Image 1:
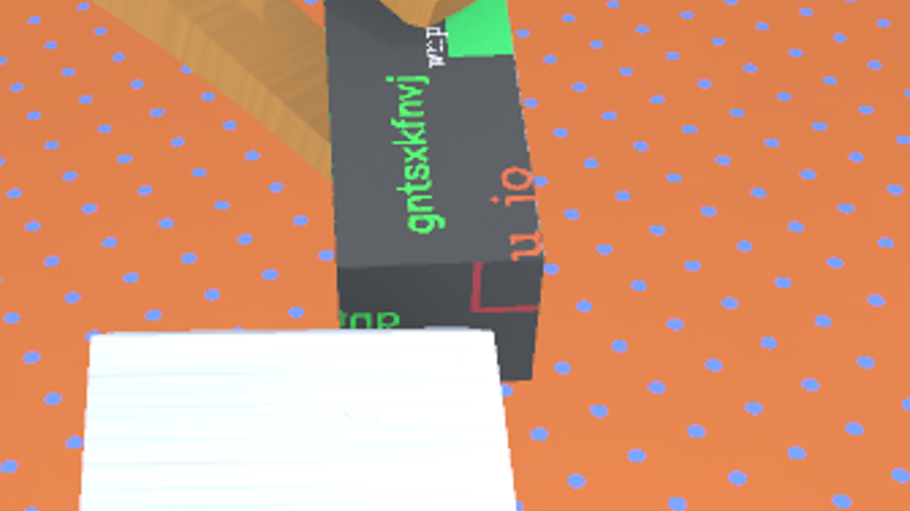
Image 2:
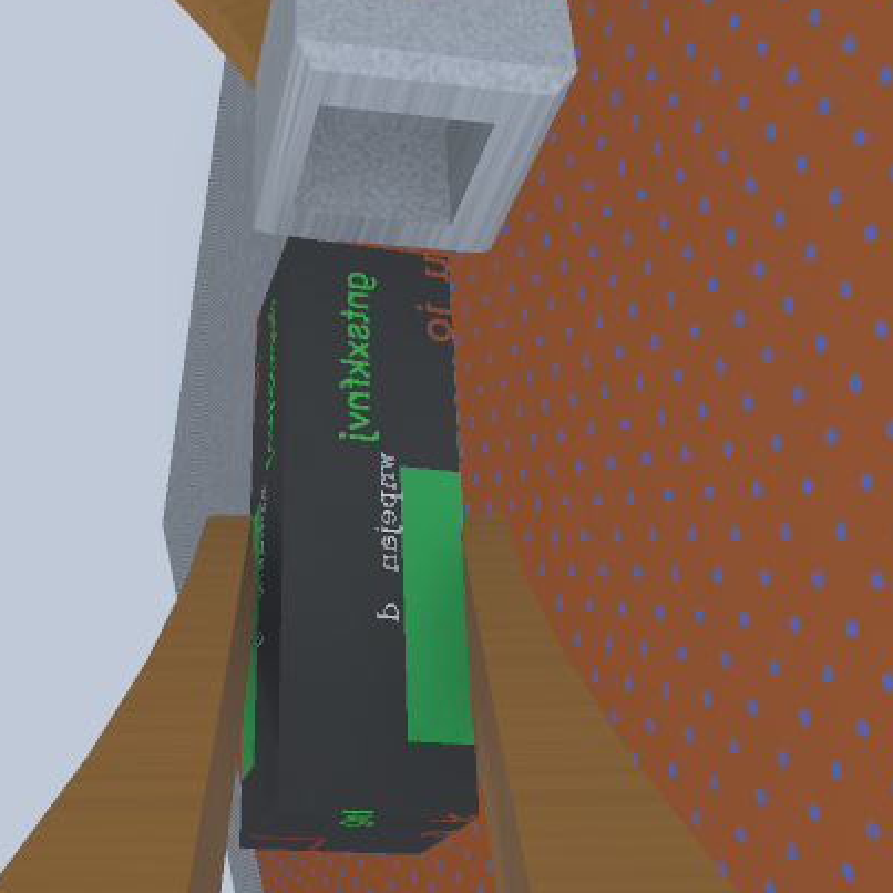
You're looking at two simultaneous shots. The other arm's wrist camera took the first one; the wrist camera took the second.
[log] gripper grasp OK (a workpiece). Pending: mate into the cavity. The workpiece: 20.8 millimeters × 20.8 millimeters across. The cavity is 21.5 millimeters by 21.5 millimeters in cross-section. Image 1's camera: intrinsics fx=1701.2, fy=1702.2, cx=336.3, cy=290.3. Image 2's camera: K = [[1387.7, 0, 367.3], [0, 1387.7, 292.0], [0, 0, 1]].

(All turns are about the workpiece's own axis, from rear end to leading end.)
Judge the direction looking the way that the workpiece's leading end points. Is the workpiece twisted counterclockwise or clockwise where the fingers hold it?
clockwise
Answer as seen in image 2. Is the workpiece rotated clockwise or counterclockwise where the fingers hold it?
clockwise
